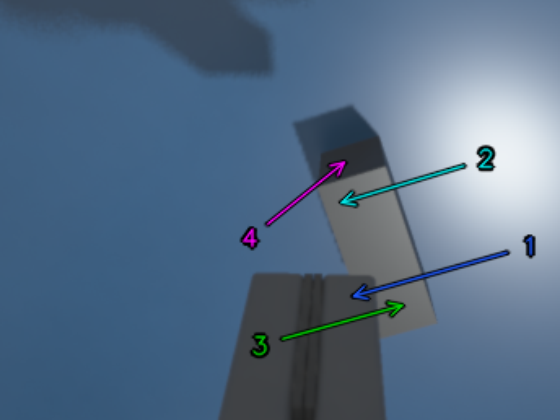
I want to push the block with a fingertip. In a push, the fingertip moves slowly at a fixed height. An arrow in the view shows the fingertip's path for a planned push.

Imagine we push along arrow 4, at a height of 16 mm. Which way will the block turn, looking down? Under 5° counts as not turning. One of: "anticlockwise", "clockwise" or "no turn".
clockwise
